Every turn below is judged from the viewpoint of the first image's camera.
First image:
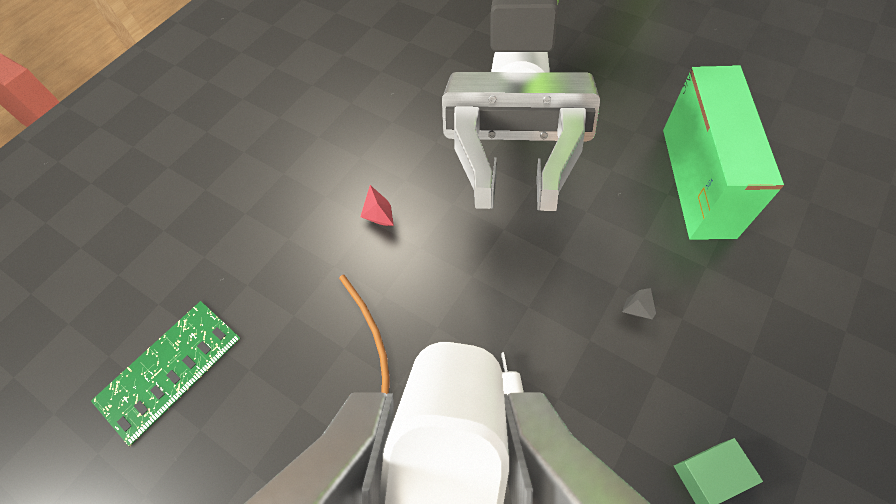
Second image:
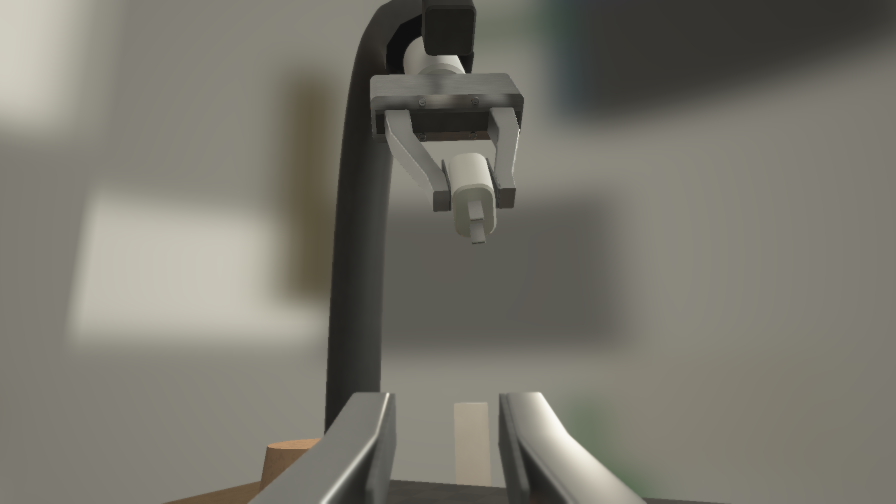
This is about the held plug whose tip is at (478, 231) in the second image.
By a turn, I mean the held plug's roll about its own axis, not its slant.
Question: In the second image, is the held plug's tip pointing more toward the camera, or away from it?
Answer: Toward
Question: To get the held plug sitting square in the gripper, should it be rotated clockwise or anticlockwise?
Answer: Anticlockwise
